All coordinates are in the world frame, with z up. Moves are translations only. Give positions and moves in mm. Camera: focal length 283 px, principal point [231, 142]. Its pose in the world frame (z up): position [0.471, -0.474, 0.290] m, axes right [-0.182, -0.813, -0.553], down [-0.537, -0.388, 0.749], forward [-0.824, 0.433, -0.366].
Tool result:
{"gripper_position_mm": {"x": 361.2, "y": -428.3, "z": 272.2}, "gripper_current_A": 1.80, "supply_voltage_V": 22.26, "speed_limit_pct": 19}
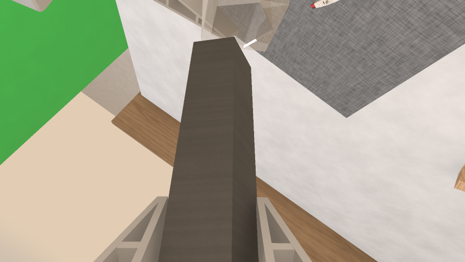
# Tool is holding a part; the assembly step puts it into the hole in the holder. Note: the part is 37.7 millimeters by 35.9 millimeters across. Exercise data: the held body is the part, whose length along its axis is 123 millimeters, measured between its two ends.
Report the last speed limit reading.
19%
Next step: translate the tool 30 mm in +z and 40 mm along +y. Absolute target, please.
{"x": 361.2, "y": -388.3, "z": 302.2}
